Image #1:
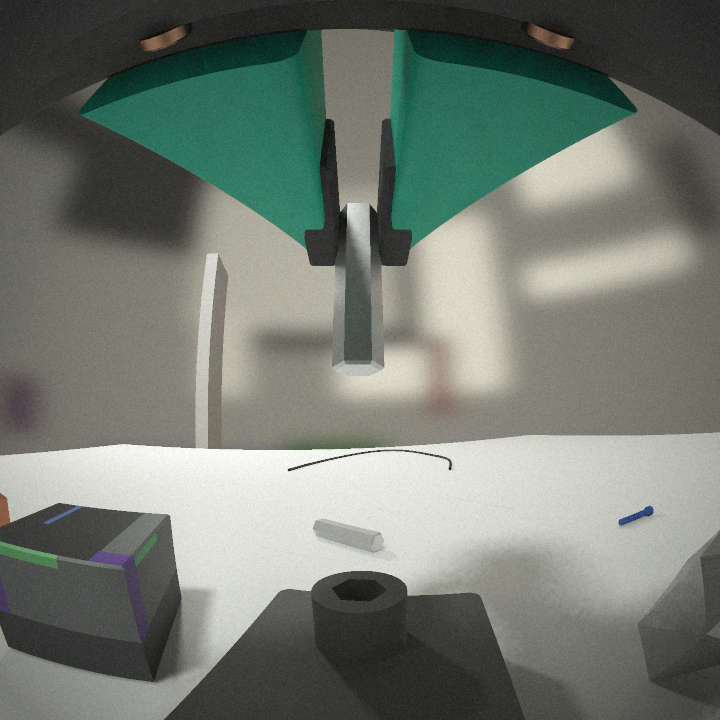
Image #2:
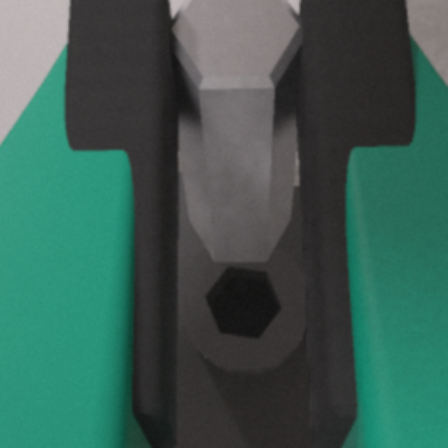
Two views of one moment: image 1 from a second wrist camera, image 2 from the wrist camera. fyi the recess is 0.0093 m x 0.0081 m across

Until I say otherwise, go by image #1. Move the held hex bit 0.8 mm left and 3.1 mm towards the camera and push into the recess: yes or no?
No. Swing the held hex bit's upper end 9° towards the camera, pivoting on its bottom. Turn it 8° clockwise, as seen from its upper end. Then make that move, and push it straight in.
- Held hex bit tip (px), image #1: [358, 370]
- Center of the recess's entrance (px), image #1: [359, 589]
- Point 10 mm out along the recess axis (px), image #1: [357, 536]
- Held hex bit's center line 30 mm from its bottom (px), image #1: [358, 229]
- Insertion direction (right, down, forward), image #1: [0.03, 0.99, -0.16]
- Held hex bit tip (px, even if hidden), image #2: [239, 221]
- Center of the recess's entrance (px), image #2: [243, 302]
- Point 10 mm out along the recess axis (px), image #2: [240, 292]
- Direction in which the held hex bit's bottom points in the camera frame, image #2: [0.12, 0.45, 0.88]
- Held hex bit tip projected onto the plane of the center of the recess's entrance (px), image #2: [248, 276]
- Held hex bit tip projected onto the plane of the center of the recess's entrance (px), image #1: [363, 581]
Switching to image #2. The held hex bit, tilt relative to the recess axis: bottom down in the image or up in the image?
Down
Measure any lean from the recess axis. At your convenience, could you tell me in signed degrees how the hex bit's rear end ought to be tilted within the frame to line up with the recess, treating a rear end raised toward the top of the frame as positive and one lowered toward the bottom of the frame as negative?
-9°
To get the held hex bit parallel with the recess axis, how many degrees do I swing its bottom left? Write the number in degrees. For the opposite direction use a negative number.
-2
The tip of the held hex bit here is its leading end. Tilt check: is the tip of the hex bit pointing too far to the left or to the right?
left
